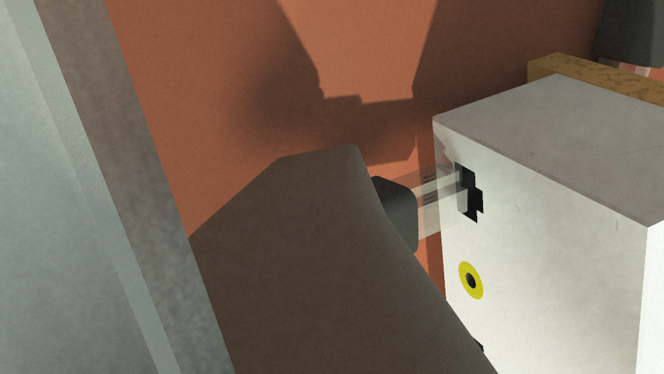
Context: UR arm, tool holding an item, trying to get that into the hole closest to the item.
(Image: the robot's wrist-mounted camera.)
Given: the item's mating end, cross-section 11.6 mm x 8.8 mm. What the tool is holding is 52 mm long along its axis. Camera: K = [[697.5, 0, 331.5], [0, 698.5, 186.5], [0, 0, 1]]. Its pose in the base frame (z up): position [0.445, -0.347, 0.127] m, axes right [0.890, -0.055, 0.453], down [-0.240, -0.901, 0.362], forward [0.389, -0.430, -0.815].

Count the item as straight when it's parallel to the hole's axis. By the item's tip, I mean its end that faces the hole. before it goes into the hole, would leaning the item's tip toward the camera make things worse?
no
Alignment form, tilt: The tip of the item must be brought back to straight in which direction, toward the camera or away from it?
The tip must be brought back 12° toward the camera.
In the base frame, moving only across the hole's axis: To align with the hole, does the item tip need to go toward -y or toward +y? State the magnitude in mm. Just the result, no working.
+y, 0.2 mm
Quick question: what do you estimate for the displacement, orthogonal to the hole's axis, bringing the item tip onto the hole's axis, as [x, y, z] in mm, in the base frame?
[0.0, 0.2, 2.6]
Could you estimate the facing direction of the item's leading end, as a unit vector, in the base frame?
[0.98, -0.03, -0.17]
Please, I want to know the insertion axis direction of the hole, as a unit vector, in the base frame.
[1.00, 0.09, 0.00]
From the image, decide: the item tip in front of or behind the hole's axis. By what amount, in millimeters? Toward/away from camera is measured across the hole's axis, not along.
Behind, 2.3 mm
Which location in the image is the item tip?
[448, 192]
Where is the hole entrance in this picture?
[465, 192]
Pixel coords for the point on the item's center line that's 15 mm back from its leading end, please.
[395, 213]
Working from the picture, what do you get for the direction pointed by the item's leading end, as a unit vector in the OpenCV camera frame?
[0.80, -0.28, 0.53]
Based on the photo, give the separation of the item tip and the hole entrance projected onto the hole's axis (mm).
2.4 mm
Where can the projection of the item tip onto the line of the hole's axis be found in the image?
[456, 196]
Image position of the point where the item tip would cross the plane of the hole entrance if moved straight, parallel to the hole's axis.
[458, 188]
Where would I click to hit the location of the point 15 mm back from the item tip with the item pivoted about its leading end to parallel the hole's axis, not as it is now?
[388, 216]
